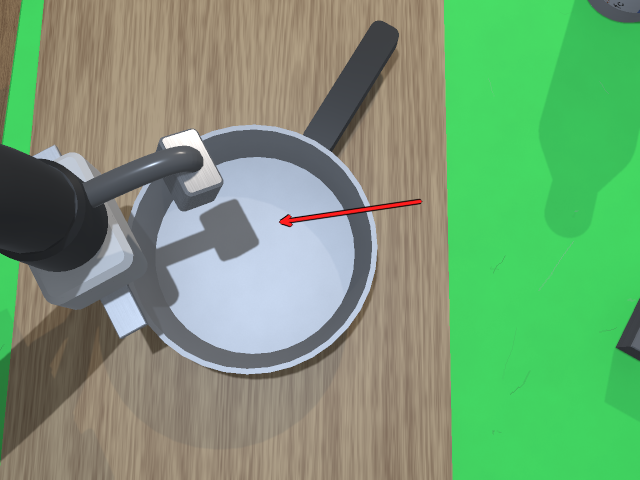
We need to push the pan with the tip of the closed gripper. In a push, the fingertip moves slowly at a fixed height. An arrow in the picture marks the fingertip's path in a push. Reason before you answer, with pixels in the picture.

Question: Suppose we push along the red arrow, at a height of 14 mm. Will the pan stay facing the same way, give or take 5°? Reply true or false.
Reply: Center of mass: (259, 242)
Path: (420, 201) to (281, 221)
Looking along the push, its line passes 12 mm right of the center of mass.
Pushing on the right turns it counterclockwise.
Answer: false
